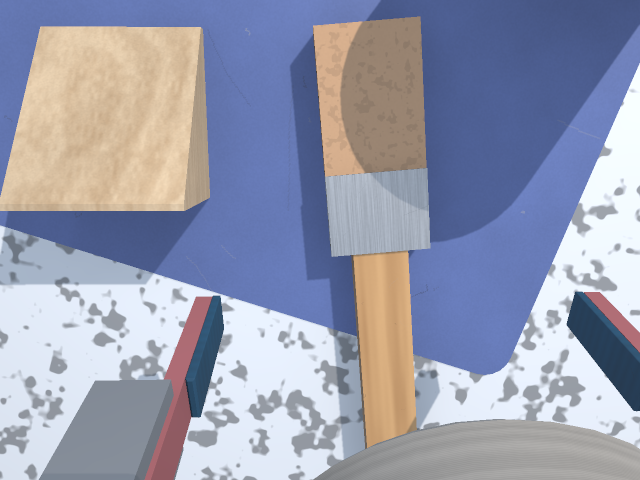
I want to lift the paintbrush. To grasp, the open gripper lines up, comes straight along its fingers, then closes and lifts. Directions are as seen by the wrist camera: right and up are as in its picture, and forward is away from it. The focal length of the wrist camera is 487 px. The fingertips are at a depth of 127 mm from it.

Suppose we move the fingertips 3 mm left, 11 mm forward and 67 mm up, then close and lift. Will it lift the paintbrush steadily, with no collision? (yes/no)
no

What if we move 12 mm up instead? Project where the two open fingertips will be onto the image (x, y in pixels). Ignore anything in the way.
(222, 265) and (569, 261)
